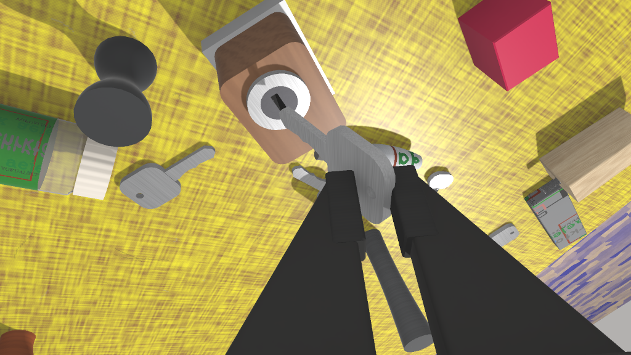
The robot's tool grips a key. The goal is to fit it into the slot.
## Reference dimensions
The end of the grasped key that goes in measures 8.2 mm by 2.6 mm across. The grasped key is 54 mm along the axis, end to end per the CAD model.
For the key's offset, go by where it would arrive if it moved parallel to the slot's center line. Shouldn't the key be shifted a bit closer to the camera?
No

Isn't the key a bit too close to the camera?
Yes

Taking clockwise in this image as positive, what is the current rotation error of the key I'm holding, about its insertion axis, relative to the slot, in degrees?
+22°

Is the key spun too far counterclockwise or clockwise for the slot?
Clockwise

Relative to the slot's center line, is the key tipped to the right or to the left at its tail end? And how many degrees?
21° right

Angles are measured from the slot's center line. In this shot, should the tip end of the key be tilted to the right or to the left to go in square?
It should be tilted to the right.

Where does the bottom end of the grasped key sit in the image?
(282, 113)

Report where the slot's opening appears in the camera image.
(279, 103)

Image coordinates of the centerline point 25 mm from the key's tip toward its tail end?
(324, 148)

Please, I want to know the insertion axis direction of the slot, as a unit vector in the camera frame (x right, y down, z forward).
[-0.26, -0.65, 0.71]

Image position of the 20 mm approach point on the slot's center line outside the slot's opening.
(290, 133)

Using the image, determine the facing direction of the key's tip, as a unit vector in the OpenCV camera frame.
[-0.58, -0.53, 0.61]

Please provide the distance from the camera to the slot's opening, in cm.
14.6 cm

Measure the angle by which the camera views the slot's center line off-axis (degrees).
32

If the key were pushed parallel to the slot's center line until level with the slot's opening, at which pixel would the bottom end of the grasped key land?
(277, 100)
